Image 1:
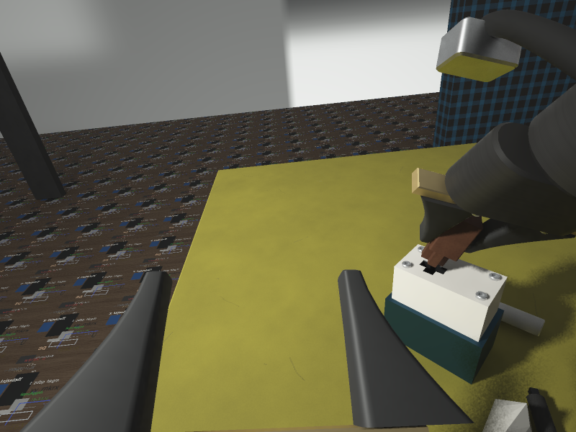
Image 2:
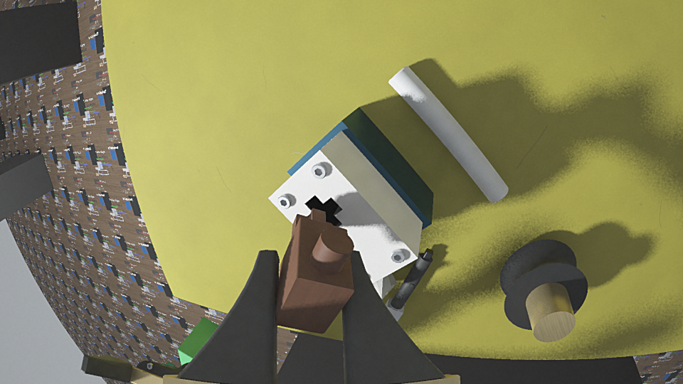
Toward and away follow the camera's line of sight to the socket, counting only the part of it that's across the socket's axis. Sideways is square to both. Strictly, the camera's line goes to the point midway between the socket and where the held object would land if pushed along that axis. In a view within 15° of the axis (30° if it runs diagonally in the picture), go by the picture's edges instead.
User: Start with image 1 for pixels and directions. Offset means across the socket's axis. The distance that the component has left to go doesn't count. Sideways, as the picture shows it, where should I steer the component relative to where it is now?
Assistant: Further right
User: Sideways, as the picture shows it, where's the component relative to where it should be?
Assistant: Too far left
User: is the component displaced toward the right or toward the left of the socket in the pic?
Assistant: toward the left
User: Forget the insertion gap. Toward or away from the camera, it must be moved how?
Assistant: Away from the camera
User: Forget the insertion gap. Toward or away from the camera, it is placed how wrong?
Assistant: Too much toward the camera
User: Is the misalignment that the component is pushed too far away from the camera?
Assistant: No
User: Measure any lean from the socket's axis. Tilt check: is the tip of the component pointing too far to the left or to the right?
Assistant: left
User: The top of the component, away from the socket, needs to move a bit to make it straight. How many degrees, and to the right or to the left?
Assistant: 21° to the left
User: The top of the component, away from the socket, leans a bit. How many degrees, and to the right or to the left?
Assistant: 21° to the right
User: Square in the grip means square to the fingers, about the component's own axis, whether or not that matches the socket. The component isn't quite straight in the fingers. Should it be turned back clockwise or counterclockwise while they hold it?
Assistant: It should be turned back counterclockwise, 20 degrees.
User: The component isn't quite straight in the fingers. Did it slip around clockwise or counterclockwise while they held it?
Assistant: It slipped around clockwise, 20 degrees.
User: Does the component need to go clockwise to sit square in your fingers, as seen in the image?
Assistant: No
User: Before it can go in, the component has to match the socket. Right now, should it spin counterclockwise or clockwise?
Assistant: clockwise
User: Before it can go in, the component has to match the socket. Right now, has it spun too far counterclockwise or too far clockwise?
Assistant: counterclockwise
